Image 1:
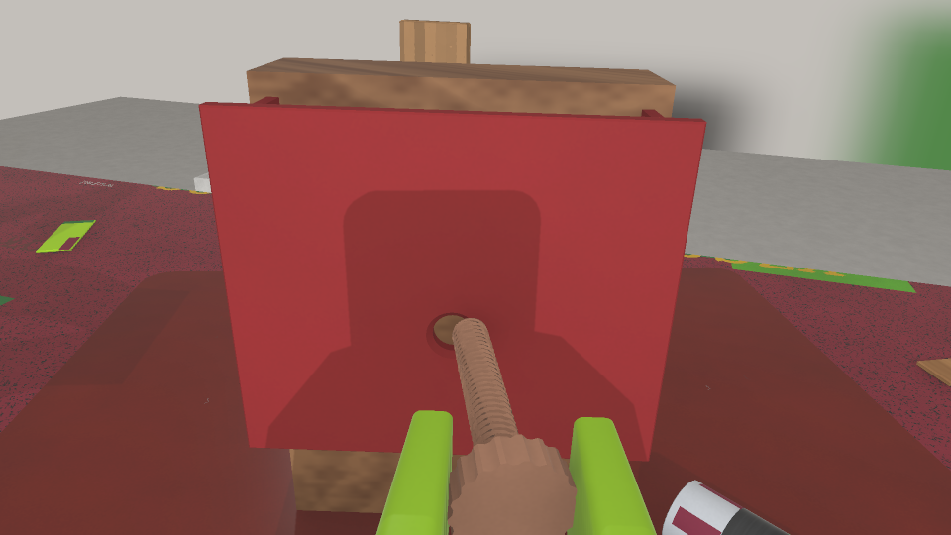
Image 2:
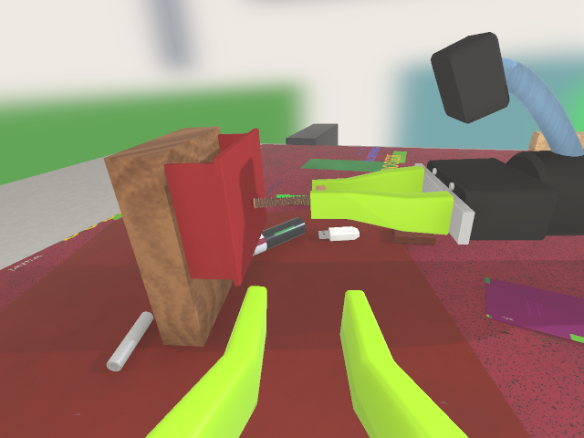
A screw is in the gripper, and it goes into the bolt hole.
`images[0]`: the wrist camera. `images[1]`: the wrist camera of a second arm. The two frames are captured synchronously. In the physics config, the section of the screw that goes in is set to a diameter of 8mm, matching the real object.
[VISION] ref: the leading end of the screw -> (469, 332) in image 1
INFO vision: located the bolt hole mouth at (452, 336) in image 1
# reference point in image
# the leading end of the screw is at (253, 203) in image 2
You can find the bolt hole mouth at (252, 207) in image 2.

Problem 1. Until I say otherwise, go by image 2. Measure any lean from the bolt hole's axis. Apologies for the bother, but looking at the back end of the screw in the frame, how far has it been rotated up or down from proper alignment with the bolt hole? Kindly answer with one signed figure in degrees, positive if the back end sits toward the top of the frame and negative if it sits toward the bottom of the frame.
+4°
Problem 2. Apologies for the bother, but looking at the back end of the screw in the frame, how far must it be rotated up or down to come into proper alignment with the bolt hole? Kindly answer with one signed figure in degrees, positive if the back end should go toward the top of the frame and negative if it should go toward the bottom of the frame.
-4°
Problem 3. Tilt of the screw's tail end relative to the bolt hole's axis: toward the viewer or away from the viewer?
Away
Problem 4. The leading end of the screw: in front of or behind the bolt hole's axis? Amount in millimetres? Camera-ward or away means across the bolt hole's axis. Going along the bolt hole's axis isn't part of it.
3 mm behind
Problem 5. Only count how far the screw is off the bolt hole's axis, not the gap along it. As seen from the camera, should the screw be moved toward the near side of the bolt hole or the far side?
near
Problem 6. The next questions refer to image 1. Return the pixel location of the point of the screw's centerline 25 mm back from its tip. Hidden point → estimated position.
(486, 401)
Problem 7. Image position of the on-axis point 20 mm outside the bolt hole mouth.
(446, 388)
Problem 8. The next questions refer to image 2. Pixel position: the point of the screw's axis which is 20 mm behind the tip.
(281, 201)
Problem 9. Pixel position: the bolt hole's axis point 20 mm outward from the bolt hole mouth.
(279, 206)
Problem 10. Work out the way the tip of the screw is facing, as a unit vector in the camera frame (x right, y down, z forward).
[-1.00, 0.07, -0.02]
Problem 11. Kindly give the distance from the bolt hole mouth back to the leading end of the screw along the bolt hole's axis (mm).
1
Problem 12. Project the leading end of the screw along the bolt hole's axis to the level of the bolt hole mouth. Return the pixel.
(252, 203)
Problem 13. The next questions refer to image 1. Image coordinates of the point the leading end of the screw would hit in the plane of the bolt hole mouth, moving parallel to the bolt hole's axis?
(469, 331)
